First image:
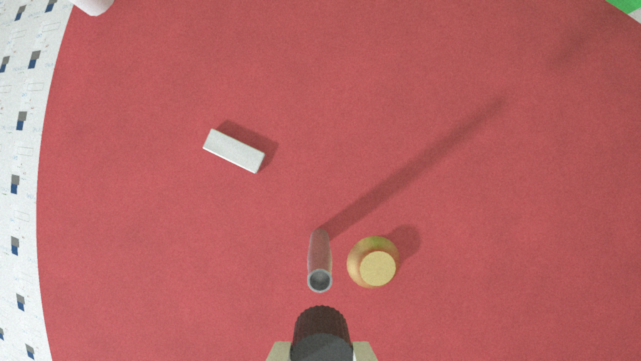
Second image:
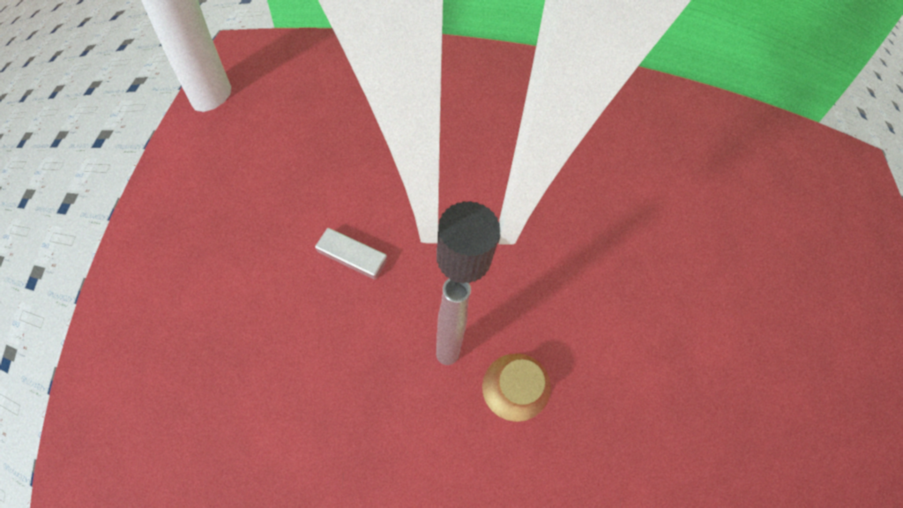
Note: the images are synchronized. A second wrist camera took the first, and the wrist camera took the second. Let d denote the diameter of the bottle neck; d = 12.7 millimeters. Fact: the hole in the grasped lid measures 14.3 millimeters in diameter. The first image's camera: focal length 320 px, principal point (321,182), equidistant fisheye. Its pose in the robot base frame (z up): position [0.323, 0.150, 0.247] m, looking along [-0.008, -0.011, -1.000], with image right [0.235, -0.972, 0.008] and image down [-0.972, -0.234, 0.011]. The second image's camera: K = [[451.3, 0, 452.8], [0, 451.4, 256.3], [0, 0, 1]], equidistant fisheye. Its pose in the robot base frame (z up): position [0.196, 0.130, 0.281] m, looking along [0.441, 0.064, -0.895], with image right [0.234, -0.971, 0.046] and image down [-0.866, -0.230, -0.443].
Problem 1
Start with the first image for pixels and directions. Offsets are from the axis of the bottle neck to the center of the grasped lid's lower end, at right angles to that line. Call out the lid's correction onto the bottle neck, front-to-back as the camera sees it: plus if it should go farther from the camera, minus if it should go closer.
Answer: -5.4 mm
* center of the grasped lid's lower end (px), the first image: (320,328)
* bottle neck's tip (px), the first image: (319,281)
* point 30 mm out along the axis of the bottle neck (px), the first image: (320,303)
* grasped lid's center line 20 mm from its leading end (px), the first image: (321,356)
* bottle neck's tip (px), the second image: (456,288)
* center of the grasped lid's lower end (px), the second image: (464,257)
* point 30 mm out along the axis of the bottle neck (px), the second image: (461,259)
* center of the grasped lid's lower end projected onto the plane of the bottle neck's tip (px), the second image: (457,300)
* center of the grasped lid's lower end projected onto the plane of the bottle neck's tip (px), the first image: (320,291)
